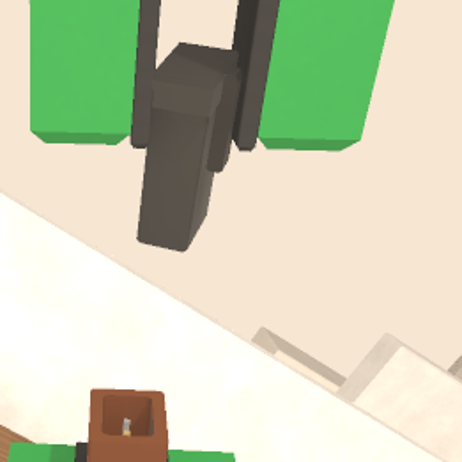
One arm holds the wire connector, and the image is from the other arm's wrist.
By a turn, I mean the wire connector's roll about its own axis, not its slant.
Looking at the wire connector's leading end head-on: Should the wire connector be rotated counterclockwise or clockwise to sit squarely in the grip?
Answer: Clockwise

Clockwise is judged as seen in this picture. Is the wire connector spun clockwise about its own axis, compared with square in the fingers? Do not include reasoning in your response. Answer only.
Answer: Yes

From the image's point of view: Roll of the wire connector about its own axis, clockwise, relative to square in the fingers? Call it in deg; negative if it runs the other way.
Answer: 18

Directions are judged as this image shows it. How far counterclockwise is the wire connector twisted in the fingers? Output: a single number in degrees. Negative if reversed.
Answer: -18
